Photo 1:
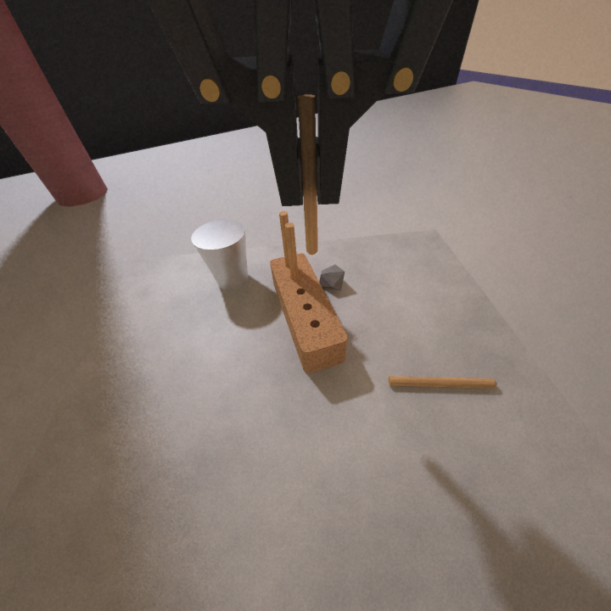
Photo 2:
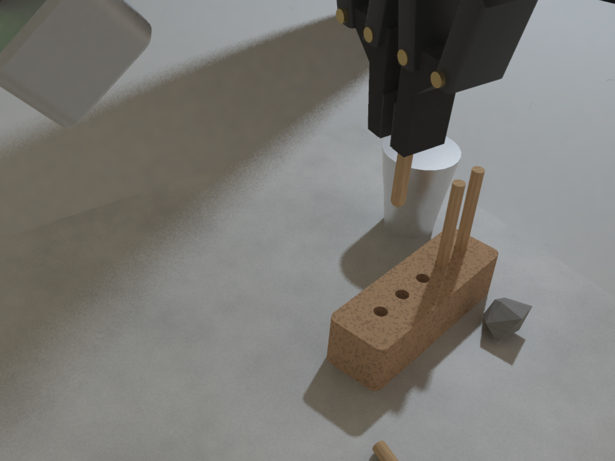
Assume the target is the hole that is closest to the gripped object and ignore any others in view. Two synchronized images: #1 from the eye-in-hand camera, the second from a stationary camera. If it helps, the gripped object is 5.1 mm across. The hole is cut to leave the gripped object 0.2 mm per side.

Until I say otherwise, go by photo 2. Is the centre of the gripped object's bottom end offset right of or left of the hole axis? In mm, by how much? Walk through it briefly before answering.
Tip at (397, 205), hole at (380, 311)
Gap along the axis ≈ 48.6 mm
Pushed straight in, it lands at (380, 311)
Its miss has a component of 0.4 px left
Scale that way ≈ 2.68 px/mm
Offset = 0.4 / 2.68 = 0.1 mm
Answer: Left, 0.1 mm

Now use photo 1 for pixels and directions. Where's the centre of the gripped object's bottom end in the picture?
(312, 253)

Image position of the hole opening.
(314, 323)

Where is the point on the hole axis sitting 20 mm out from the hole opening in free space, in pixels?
(314, 299)

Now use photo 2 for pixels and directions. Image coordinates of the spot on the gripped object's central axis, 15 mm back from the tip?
(403, 168)

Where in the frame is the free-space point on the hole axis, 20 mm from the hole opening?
(387, 270)

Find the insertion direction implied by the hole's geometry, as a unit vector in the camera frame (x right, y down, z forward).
[-0.06, 0.80, 0.60]

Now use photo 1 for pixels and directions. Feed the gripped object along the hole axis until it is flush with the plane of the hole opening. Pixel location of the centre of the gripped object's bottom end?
(314, 324)

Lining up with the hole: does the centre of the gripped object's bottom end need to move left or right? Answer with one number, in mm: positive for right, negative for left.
0.0

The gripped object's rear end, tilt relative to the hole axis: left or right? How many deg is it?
0 degrees
